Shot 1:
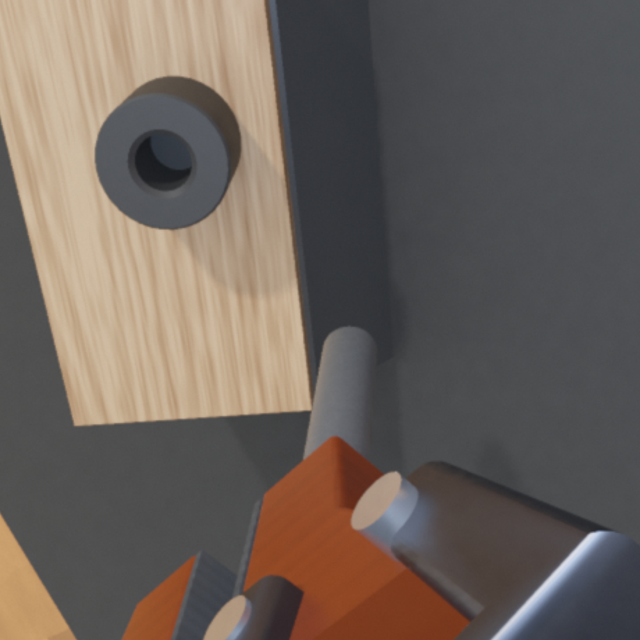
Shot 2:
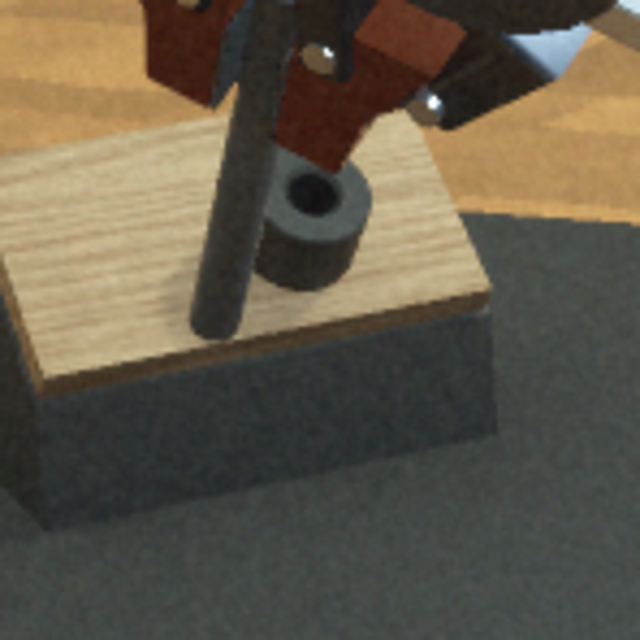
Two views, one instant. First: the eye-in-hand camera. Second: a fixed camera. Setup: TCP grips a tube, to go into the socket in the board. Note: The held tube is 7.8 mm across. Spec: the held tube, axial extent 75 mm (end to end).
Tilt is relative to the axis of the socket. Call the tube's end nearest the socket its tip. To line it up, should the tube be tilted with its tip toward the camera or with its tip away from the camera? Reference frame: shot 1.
Tilt it 3° with its tip away from the camera.
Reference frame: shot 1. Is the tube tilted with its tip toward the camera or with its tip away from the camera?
It's tilted 3° with its tip toward the camera.
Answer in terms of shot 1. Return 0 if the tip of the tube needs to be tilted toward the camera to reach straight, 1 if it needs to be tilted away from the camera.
1
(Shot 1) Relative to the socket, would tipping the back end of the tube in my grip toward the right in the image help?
Yes
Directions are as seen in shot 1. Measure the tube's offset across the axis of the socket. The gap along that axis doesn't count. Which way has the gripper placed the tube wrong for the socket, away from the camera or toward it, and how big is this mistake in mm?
Away from the camera, 15.2 mm.
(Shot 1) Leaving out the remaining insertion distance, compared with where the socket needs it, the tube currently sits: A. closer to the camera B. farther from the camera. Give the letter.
B
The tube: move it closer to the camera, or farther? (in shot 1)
Closer
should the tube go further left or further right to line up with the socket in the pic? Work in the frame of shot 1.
further left
